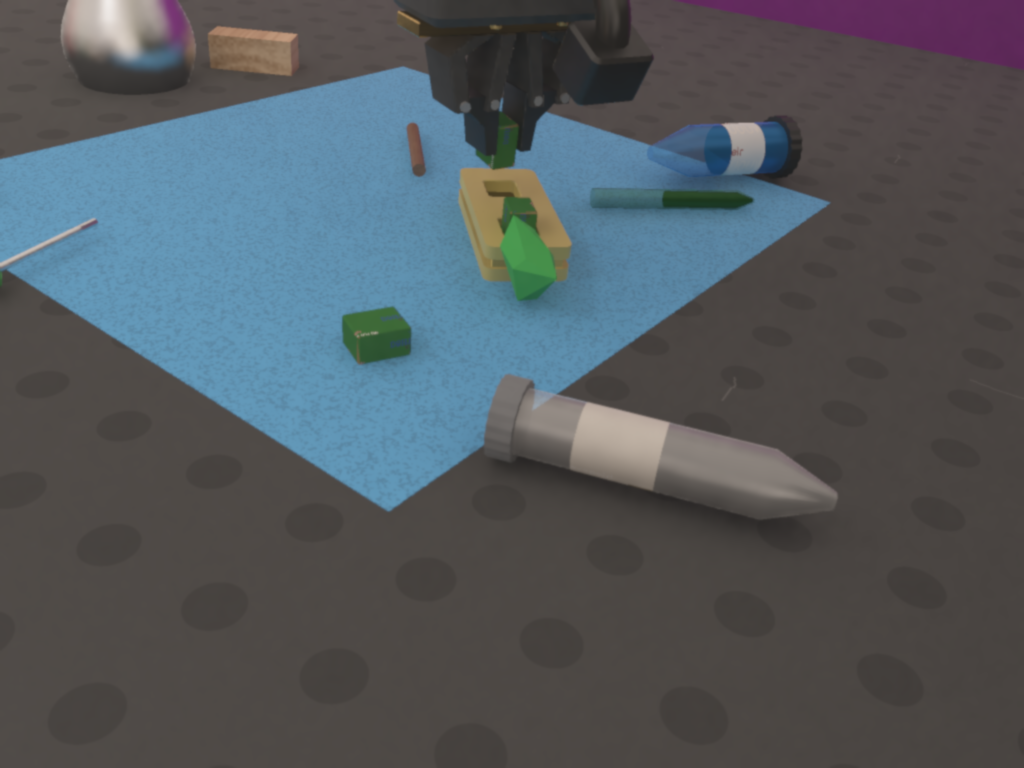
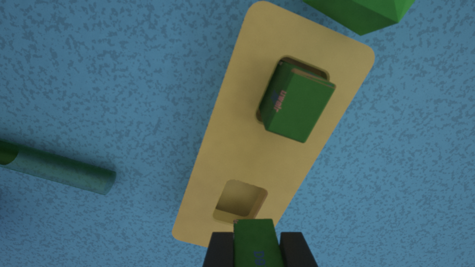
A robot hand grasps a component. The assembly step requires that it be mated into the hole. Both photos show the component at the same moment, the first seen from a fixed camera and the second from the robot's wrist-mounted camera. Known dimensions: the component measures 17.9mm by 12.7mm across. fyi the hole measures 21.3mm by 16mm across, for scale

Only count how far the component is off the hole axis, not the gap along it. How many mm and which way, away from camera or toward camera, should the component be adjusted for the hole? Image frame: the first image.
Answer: 1 mm away from the camera.
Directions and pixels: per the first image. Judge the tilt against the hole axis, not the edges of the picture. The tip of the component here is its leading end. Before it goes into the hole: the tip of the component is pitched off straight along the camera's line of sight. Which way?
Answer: Away from the lens
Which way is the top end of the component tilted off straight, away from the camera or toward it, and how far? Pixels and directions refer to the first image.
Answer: Toward the camera, 5 degrees
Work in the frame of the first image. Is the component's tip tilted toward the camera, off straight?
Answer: No.
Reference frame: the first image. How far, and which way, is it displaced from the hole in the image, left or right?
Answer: 5 mm left
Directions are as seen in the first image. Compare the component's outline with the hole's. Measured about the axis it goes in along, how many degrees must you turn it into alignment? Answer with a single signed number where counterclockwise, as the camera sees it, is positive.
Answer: -20 degrees
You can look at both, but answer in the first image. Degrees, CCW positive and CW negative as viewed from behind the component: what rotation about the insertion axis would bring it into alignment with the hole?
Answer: -20°
